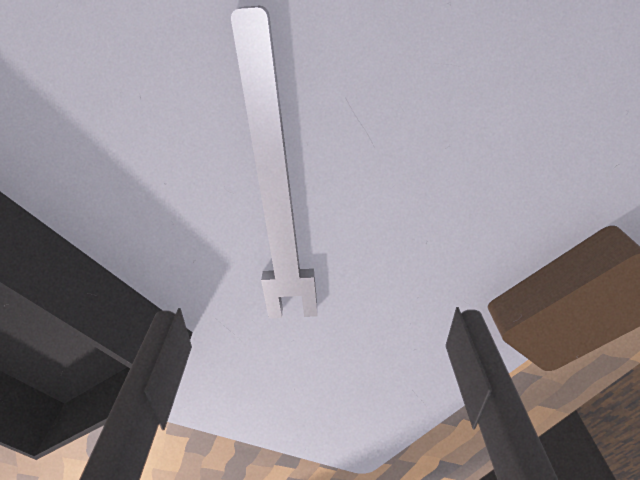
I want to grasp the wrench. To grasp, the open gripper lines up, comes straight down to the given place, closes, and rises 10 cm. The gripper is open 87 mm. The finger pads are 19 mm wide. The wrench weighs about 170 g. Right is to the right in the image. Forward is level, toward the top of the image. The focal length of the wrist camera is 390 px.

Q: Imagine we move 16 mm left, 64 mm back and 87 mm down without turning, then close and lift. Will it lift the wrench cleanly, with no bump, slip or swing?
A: Yes

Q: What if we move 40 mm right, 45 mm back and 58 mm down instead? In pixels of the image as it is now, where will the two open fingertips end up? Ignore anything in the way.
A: [311, 301] and [479, 300]

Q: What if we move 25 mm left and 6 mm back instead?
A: [115, 339] and [372, 339]
